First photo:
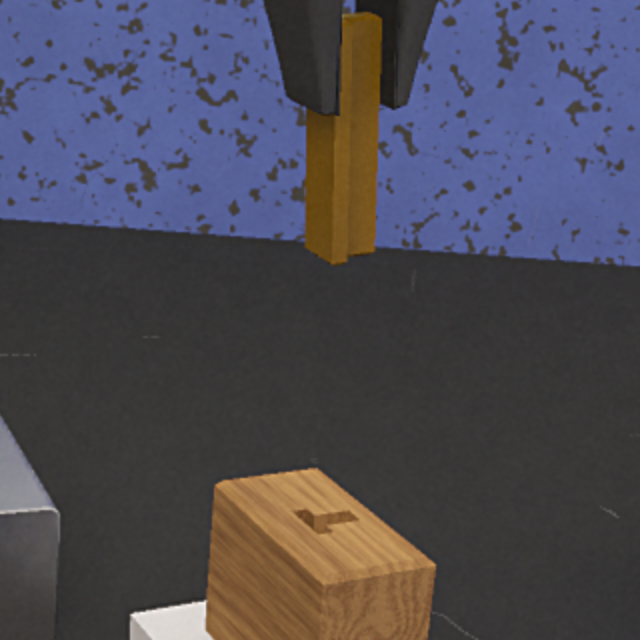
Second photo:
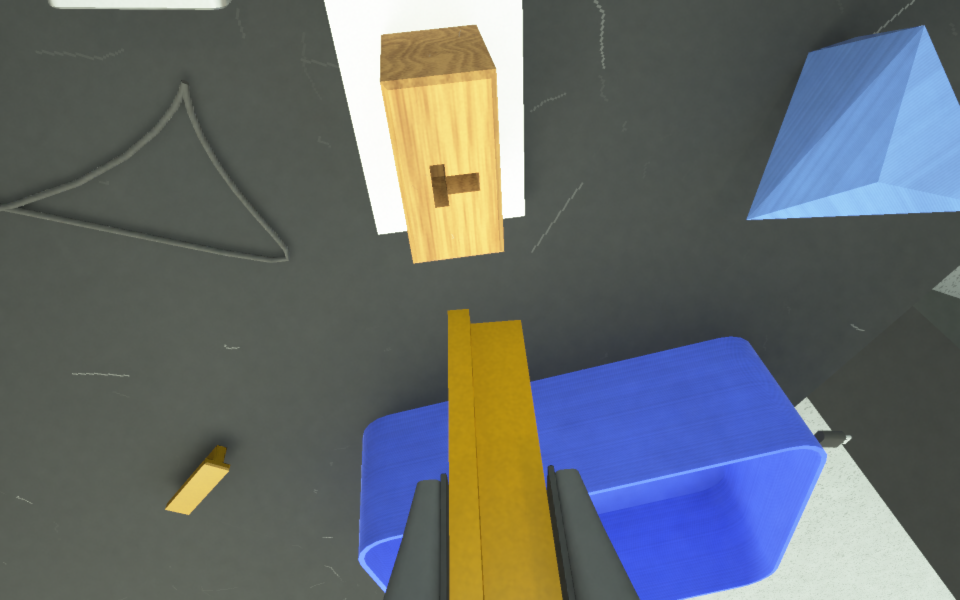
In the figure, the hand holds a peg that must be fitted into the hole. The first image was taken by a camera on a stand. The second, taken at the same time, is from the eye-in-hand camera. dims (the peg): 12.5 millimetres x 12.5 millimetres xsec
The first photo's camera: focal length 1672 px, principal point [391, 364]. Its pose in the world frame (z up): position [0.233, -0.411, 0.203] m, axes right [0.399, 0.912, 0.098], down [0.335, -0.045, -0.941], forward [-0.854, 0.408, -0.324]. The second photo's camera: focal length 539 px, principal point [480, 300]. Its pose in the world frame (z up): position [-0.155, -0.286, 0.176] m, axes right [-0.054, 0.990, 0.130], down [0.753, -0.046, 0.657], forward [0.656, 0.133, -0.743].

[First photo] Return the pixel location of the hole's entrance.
[329, 519]
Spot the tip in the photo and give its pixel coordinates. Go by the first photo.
[343, 255]
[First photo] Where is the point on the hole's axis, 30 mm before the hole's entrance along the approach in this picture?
[341, 394]
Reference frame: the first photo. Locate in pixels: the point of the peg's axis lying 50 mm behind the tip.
[349, 22]
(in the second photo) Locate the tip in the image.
[485, 329]
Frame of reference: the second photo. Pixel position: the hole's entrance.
[456, 184]
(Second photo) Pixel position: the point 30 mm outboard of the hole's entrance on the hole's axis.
[468, 249]
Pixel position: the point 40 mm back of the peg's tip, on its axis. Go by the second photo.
[503, 556]
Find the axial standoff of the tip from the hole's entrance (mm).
60.5 mm
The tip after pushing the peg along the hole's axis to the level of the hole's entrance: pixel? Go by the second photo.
[454, 169]
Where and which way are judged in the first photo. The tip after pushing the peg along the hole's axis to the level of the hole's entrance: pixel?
[320, 511]
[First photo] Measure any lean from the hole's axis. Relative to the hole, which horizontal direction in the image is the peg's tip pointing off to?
Right
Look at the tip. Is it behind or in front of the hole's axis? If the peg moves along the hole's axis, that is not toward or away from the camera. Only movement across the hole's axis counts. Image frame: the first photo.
behind
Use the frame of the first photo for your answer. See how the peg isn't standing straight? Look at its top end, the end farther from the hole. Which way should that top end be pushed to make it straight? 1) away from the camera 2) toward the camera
1
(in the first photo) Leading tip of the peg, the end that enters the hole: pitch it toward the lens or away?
Toward the lens
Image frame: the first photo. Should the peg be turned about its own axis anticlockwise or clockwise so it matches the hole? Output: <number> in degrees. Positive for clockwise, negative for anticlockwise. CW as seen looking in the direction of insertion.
0.0
